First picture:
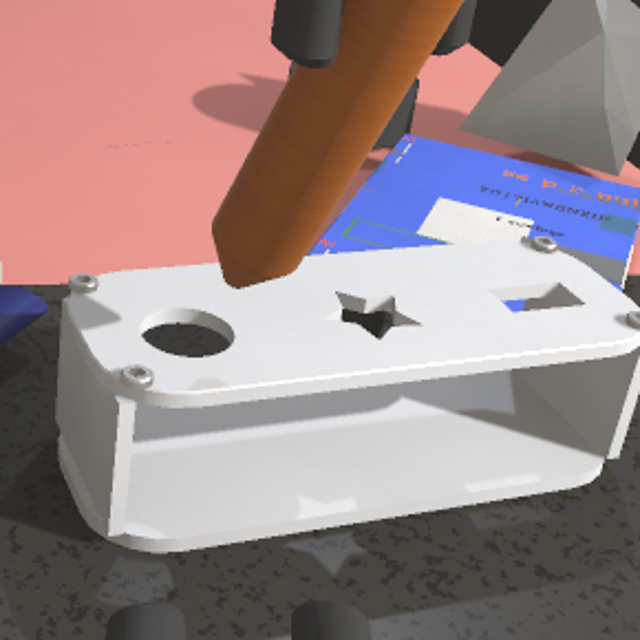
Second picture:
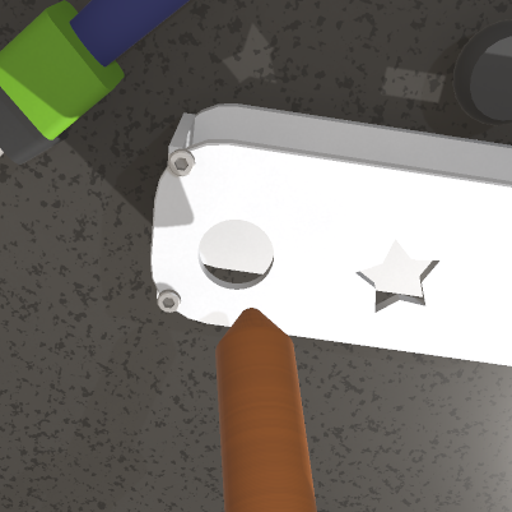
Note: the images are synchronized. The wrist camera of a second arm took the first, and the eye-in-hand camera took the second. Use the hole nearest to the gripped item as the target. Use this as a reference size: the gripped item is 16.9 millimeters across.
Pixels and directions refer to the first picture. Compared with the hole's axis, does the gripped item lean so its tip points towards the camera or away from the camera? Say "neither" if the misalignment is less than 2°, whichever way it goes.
Away
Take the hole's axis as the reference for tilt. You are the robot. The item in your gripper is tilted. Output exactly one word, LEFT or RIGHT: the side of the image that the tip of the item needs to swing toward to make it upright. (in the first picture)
RIGHT
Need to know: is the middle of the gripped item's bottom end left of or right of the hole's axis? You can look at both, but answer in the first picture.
Right
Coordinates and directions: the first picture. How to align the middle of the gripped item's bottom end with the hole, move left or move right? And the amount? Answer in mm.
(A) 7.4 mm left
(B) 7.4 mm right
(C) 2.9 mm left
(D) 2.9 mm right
A
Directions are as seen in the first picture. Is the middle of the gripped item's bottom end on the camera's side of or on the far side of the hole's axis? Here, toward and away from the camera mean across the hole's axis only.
Camera's side
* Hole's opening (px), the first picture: (187, 331)
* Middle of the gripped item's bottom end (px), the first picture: (234, 279)
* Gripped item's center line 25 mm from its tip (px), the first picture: (291, 180)
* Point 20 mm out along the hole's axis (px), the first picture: (197, 236)
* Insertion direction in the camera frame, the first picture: [-0.09, 0.88, 0.47]
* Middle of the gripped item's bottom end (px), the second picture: (250, 314)
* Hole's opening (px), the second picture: (235, 255)
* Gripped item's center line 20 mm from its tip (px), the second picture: (258, 389)
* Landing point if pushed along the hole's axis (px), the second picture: (252, 284)
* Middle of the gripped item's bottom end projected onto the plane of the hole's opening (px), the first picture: (225, 348)
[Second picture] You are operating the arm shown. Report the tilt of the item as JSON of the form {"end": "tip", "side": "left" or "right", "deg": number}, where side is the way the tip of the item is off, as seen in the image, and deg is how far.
{"end": "tip", "side": "left", "deg": 8}
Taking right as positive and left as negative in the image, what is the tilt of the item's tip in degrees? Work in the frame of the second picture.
-8°
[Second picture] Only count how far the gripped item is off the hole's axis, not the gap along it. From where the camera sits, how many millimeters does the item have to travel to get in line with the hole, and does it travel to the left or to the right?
4.6 mm, to the left
